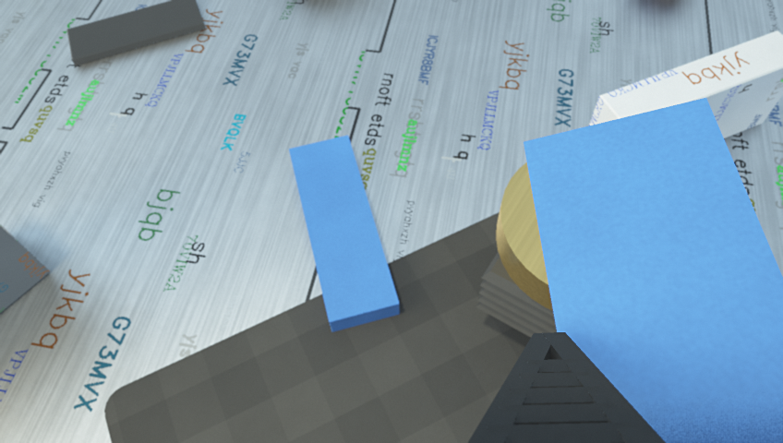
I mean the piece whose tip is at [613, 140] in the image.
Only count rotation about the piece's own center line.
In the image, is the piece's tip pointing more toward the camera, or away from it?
Away
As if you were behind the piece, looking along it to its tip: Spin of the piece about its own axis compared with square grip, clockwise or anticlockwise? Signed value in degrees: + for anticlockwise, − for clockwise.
18
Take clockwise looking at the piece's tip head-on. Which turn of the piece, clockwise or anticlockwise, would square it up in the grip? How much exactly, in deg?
Anticlockwise, 18 degrees
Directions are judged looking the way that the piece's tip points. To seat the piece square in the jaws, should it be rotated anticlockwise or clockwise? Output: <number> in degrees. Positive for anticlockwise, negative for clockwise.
-18
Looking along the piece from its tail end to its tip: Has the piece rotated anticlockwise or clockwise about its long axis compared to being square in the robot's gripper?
Anticlockwise
